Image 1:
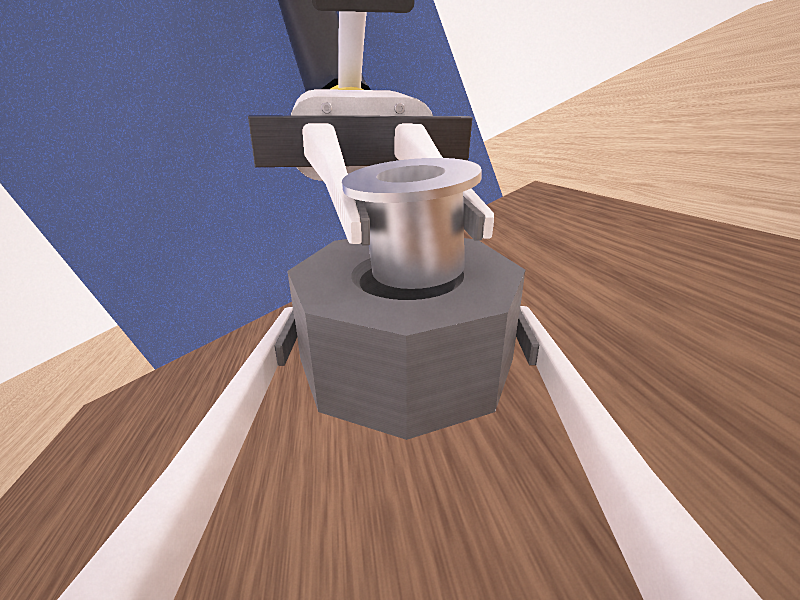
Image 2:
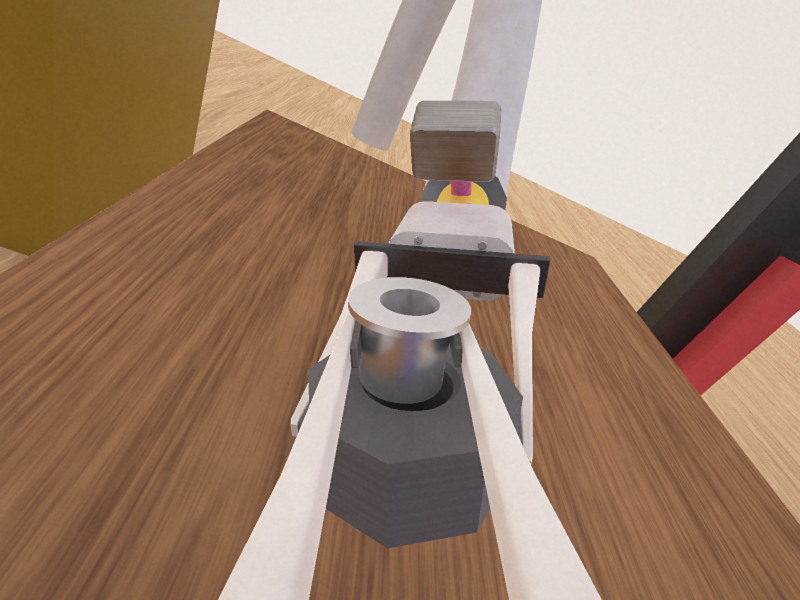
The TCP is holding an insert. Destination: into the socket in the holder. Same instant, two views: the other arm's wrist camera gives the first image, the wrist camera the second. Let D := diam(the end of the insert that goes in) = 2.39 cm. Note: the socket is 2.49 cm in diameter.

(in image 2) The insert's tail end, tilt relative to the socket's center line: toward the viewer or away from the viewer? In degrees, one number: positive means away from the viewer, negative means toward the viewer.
0
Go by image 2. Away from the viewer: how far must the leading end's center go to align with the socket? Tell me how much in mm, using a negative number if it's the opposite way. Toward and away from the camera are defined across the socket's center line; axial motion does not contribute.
0.8
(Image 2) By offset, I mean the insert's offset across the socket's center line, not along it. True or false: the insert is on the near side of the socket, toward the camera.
True
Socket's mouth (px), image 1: [407, 273]
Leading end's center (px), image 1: [418, 267]
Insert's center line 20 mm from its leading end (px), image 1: [412, 190]
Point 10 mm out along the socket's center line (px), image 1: [407, 236]
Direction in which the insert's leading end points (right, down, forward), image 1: [0.09, 0.87, 0.49]
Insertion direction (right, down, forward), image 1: [0.01, 0.88, 0.48]
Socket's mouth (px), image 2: [410, 378]
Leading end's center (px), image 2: [400, 376]
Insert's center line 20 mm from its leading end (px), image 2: [408, 315]
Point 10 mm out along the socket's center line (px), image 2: [411, 348]
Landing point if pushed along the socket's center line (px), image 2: [400, 379]
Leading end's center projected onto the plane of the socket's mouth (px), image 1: [418, 271]
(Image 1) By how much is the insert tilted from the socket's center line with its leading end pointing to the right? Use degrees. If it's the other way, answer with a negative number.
5
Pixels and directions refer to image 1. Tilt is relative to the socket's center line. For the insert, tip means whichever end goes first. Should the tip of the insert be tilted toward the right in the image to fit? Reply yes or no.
no
